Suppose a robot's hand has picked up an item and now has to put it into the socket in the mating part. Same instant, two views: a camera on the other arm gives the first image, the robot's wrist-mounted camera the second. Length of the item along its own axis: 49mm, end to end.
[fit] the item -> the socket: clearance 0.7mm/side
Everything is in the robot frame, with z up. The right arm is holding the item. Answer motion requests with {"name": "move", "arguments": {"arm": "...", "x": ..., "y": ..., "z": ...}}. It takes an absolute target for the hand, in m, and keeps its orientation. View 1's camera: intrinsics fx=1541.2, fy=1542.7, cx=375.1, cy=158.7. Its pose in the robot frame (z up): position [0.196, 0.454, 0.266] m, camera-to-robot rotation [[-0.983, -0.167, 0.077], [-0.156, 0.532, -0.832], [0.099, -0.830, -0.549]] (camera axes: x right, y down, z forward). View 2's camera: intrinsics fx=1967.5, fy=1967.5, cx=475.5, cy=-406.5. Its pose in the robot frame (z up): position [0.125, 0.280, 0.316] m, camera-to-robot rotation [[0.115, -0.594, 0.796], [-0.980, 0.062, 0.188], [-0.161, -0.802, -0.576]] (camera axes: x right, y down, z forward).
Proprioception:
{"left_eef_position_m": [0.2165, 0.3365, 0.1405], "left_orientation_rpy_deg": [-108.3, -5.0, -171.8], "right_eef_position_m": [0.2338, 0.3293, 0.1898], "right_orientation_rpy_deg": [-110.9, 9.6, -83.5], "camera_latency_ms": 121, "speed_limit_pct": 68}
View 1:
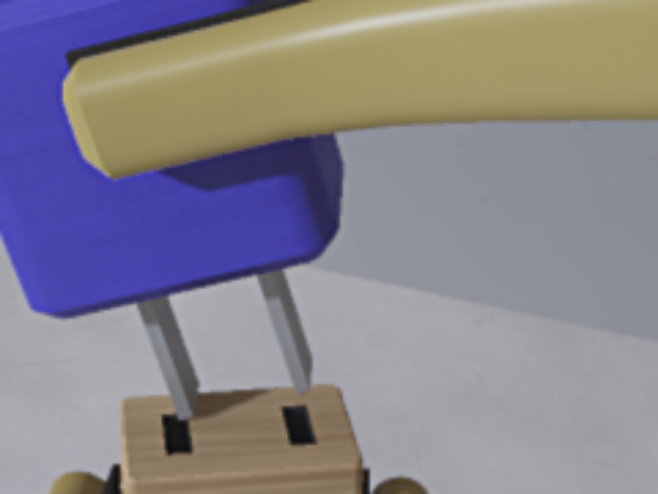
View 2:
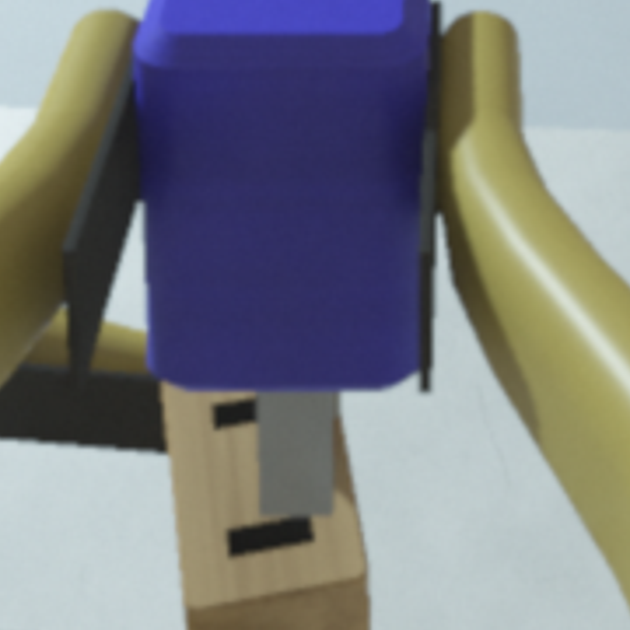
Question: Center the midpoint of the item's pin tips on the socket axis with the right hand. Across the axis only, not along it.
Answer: {"name": "move", "arguments": {"arm": "right", "x": 0.2340, "y": 0.3331, "z": 0.1904}}
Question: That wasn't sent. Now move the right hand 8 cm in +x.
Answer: {"name": "move", "arguments": {"arm": "right", "x": 0.3138, "y": 0.3293, "z": 0.1898}}
